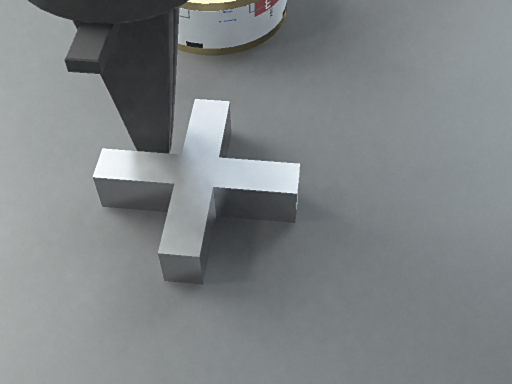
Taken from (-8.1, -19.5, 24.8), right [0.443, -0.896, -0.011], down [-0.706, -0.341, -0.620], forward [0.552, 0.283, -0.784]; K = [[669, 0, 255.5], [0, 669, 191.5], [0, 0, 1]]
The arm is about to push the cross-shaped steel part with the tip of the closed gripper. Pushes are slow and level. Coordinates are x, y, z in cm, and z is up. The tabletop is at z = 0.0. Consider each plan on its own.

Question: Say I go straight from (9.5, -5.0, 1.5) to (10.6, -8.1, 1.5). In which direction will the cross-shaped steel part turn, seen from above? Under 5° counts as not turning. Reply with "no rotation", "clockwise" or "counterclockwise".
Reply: clockwise

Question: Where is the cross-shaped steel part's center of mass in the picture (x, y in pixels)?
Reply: (198, 185)

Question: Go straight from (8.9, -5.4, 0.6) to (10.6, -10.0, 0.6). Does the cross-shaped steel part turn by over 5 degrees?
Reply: Yes

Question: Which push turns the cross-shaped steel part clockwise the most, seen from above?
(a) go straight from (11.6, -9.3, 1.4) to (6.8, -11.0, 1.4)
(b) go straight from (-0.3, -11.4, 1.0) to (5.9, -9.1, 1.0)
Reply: (a)
